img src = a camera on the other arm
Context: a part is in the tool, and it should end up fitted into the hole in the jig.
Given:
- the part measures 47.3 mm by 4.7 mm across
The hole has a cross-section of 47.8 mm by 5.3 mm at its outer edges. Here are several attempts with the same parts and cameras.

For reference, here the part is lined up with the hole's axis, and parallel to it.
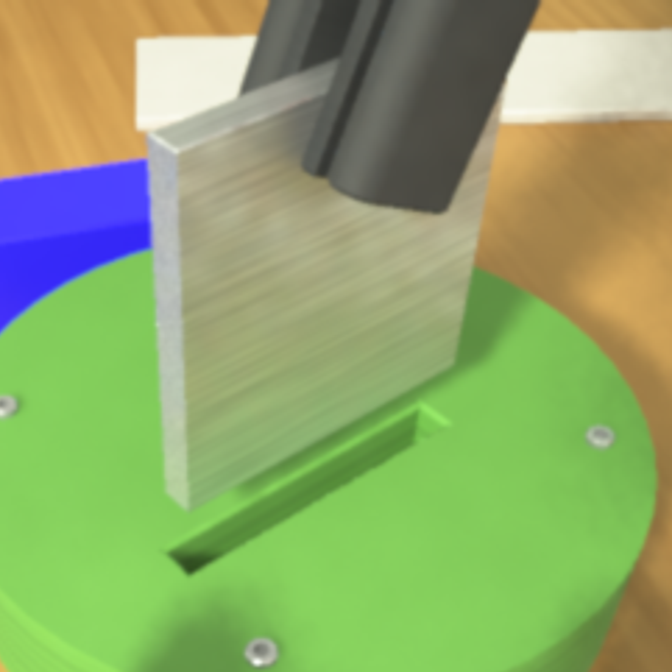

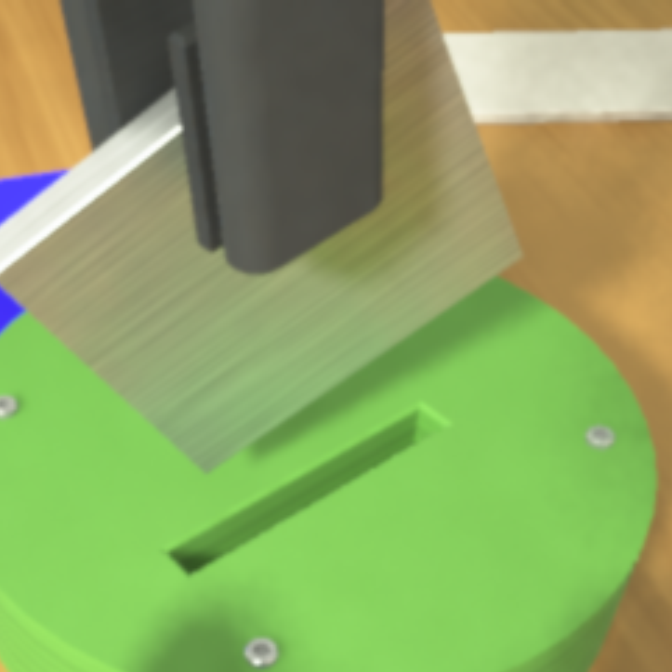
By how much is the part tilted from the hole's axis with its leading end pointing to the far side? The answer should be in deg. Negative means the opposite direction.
24

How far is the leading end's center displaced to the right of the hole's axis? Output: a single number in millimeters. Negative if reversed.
4

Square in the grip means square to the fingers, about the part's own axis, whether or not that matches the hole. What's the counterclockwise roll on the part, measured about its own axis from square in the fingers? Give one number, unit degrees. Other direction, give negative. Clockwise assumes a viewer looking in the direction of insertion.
-18

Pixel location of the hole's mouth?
(312, 482)

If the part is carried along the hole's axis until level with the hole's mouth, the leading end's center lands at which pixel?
(338, 480)
